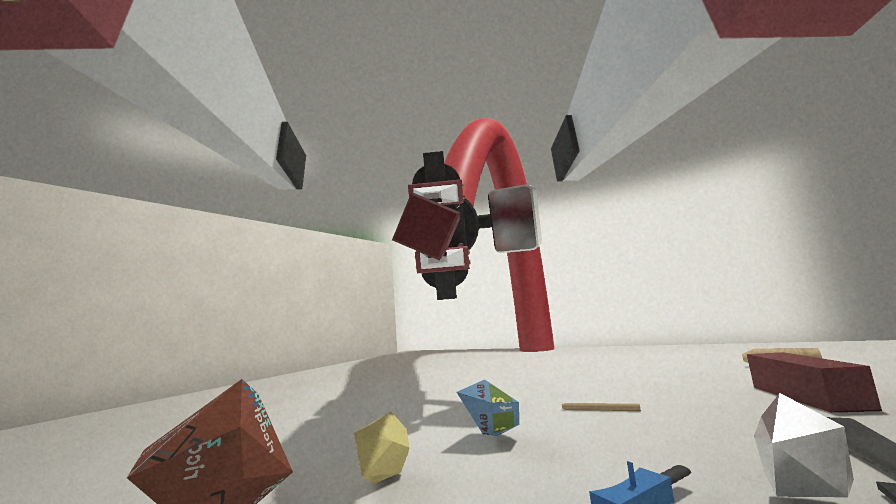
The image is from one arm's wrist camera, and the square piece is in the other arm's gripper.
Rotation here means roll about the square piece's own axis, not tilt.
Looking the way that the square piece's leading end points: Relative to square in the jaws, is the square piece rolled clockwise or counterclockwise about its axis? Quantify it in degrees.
Counterclockwise, 28 degrees
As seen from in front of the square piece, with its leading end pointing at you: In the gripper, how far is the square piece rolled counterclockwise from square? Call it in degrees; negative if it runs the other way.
-28
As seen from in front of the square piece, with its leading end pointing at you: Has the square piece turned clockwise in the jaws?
Yes
